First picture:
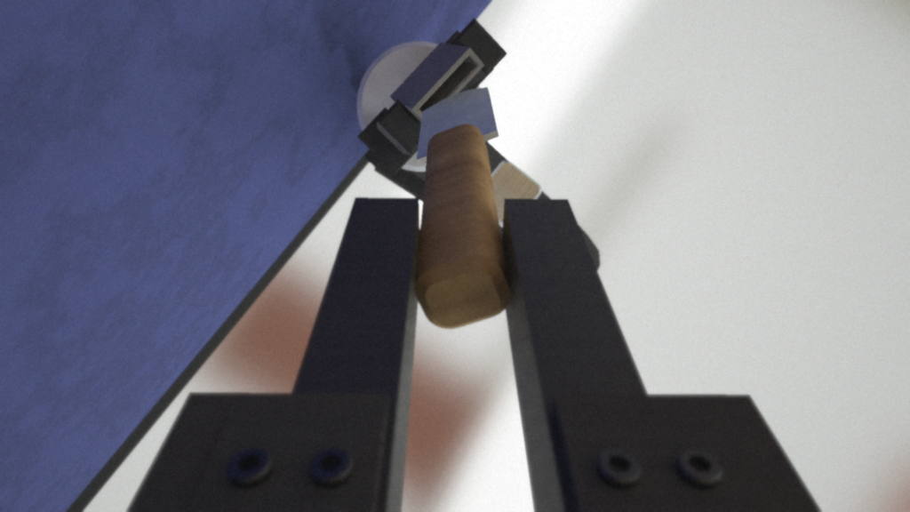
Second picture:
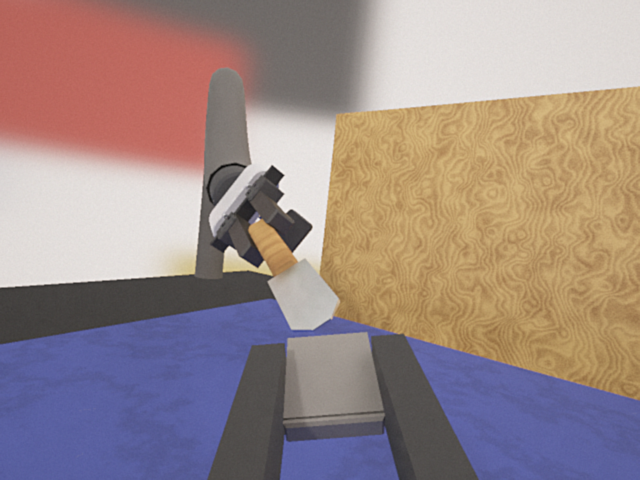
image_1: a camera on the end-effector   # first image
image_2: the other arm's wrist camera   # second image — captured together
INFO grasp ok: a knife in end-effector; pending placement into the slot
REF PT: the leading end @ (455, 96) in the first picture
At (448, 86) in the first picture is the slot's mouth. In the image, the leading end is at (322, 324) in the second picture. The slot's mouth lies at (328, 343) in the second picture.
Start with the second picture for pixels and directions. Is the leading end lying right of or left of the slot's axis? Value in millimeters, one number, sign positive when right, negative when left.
-2

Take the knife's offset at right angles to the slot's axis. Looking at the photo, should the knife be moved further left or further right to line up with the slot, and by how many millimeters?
Further right, 2 mm

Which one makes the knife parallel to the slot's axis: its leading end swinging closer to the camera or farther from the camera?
farther

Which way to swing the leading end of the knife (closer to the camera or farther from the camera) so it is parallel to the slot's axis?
farther

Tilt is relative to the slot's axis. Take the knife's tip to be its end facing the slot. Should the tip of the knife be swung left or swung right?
It should be swung left.

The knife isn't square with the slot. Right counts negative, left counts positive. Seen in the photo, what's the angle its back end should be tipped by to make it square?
-18.5°

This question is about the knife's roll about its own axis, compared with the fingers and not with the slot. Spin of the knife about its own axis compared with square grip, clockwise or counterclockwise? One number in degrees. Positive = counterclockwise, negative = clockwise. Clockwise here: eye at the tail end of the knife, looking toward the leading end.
21.6

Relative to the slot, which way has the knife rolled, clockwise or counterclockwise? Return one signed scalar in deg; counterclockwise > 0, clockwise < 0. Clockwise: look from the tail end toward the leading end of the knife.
-21.0

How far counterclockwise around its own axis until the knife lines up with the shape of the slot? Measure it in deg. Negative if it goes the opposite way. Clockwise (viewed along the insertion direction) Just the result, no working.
21.0

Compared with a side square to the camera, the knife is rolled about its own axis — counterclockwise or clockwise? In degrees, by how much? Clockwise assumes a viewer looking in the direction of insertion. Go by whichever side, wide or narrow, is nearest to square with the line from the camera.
counterclockwise, 1.2°

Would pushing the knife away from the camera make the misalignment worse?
No

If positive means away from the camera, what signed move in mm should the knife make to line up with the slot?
+1 mm

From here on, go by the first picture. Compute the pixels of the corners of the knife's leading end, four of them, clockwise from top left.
(443, 99), (466, 90), (467, 92), (444, 101)

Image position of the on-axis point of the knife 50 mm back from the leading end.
(457, 139)

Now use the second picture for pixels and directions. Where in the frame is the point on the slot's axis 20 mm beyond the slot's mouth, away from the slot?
(325, 311)

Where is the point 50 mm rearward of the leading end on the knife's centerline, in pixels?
(290, 276)

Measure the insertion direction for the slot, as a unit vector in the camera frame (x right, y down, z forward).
[0.04, 0.49, -0.87]

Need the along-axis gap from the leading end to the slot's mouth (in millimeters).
10 mm

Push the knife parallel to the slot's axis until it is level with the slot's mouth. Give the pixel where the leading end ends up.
(323, 341)

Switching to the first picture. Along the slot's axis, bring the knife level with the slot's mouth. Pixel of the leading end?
(447, 92)

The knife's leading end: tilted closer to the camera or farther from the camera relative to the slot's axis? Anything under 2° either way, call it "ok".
farther

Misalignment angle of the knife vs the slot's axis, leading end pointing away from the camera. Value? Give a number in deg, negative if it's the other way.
14.6
